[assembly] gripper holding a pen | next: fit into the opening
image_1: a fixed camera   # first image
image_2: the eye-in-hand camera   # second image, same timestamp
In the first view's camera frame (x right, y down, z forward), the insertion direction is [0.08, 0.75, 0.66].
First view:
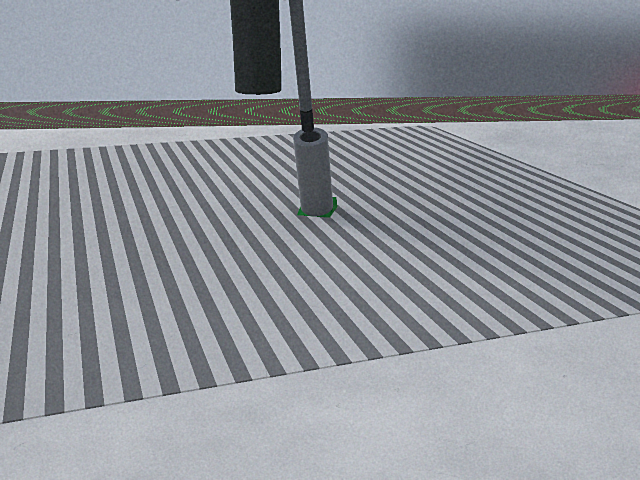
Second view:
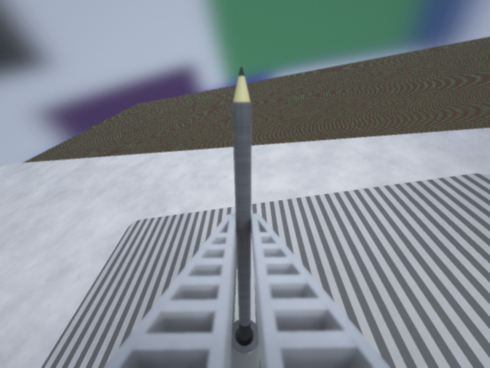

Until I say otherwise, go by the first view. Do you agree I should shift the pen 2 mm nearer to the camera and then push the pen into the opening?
Yes. It's already straight, so go ahead.
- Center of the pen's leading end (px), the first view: [308, 130]
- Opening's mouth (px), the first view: [310, 136]
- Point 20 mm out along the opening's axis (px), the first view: [307, 106]
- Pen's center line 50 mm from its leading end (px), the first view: [300, 51]
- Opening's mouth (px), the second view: [244, 334]
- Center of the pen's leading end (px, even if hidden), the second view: [244, 335]
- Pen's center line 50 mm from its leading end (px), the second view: [244, 278]
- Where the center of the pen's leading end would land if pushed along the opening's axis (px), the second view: [244, 338]
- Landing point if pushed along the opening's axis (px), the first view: [308, 134]
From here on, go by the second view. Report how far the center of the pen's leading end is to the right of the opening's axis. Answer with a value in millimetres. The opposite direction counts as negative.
0
